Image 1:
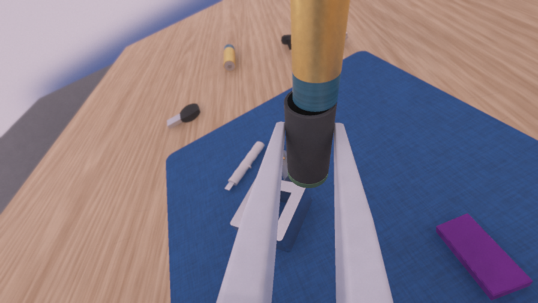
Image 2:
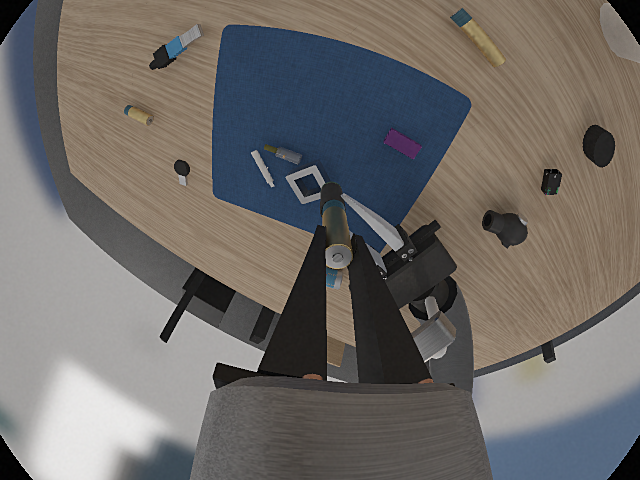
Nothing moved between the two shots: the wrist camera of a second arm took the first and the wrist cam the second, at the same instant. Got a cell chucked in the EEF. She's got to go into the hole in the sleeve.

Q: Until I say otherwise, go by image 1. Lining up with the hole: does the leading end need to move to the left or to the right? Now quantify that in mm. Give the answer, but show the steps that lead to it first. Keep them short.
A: Leading end at x=314, y=98, hole at x=310, y=100
Gap along the axis ≈ 0.5 mm
Pushed straight in, it lands at x=314, y=98
Its miss has a component of 4.7 px to the right
Scale that way ≈ 2.46 px/mm
Offset = 4.7 / 2.46 = 1.9 mm
Final answer: left, 1.9 mm
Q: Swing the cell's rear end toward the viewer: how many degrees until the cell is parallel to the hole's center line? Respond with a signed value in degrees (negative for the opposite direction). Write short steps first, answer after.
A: If it were straight, the cell would be seen about 53° from end-on
It's seen about 53° from end-on
Its rear end leans 53 - 53 = 0°
Final answer: 0
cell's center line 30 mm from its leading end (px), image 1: x=318, y=24
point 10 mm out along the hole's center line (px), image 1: x=310, y=79
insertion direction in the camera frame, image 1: [0.08, 0.67, 0.74]
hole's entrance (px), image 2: x=333, y=211
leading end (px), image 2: x=333, y=209
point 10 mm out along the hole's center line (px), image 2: x=333, y=217
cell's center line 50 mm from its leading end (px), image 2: x=336, y=243
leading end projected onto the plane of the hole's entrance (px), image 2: x=333, y=209
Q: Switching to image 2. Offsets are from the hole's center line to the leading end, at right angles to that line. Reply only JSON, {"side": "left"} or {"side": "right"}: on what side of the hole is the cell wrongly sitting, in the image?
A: {"side": "right"}
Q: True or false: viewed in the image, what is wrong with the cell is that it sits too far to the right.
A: True
